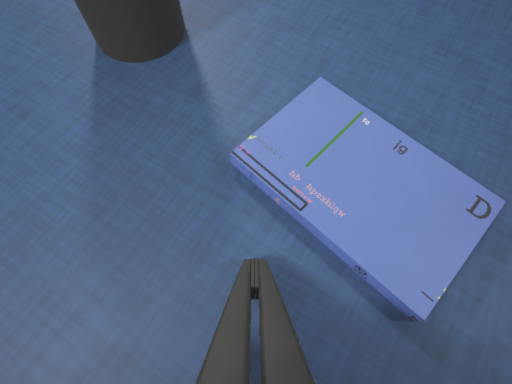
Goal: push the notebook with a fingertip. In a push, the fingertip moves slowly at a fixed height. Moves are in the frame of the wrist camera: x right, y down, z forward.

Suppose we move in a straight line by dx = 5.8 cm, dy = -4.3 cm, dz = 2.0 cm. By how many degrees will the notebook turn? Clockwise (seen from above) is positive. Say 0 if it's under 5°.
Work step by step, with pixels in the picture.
The push goes from (254, 264) to (353, 184).
In the picture, it goes mostly right.
The center of mass is at (359, 181).
The push's line passes through the center of mass.
Pushing right, through the center of mass, slides it with almost no turn.
Answer: 0

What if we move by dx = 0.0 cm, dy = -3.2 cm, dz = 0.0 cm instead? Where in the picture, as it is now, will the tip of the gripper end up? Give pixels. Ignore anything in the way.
(254, 204)
